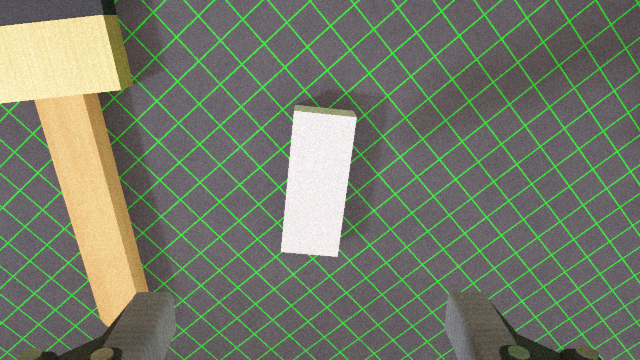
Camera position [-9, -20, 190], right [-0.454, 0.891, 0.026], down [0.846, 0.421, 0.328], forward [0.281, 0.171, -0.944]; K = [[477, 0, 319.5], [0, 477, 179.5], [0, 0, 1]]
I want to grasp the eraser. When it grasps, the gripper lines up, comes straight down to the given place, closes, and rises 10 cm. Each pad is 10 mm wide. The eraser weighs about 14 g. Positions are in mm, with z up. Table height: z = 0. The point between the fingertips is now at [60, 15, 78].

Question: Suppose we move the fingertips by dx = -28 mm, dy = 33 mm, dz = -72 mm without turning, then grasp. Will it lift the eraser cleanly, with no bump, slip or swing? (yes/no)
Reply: no

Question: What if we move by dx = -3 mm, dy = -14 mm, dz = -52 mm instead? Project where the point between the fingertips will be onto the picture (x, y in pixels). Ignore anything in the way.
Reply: [279, 208]

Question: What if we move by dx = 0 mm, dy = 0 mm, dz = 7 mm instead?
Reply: [311, 328]

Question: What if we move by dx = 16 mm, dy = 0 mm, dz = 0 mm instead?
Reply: [286, 353]

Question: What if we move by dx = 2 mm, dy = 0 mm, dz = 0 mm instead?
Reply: [307, 317]

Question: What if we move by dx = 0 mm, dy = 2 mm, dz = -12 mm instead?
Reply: [318, 289]

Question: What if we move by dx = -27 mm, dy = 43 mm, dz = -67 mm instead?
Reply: [434, 202]

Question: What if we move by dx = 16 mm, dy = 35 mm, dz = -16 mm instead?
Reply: [385, 359]
